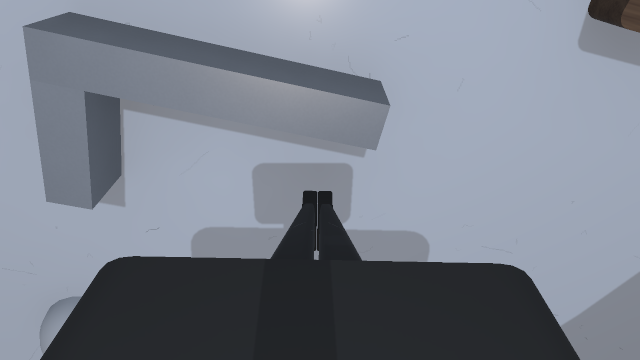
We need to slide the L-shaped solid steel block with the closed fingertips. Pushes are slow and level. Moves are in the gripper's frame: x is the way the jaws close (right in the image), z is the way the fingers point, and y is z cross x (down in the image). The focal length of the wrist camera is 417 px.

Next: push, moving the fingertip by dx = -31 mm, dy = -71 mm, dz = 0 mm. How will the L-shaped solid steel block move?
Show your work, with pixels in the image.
The push goes from (317, 200) to (221, 2).
In the image, it goes mostly up.
The center of mass is at (178, 97).
The push's line passes right of the center of mass.
Pushing up, right of the center of mass, turns it counterclockwise.
Answer: It slides, and turns counterclockwise by about 40° (seen from above).

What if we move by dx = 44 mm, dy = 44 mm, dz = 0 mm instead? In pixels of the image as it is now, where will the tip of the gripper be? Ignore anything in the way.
(414, 285)

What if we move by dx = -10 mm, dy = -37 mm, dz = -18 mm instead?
(285, 131)

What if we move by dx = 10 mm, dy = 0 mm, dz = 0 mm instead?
(343, 201)
